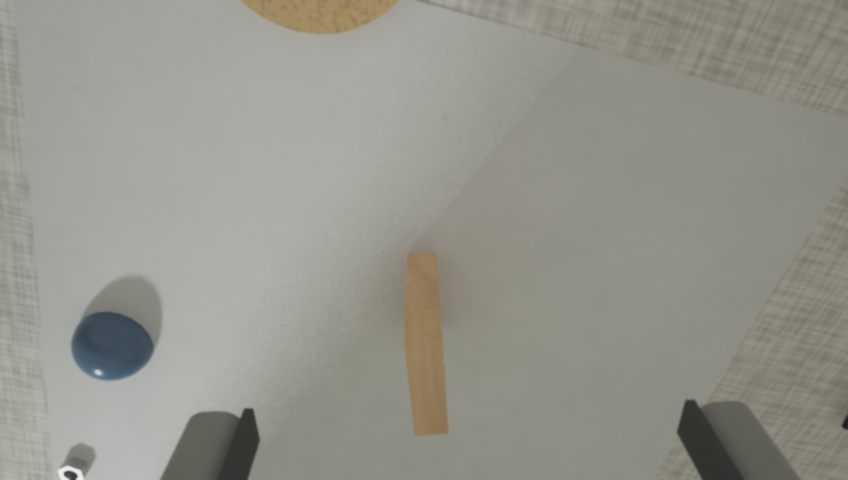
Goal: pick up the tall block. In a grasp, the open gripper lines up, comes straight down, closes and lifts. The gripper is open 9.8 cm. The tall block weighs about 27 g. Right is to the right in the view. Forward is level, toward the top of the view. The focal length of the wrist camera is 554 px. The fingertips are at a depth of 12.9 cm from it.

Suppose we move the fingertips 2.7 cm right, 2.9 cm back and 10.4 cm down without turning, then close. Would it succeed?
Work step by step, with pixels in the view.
Open fingertips: (395, 287) and (627, 282)
Their height above the table: 3.4 cm
Way in: clear.
The fingers overlap it by 3.5 cm from their tips.
They only catch its edge, so the first finger pushes it aside.
Answer: No

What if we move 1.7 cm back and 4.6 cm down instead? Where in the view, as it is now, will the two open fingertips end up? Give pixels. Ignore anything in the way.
(301, 353) and (607, 347)

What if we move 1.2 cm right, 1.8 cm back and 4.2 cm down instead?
(338, 364) and (650, 358)
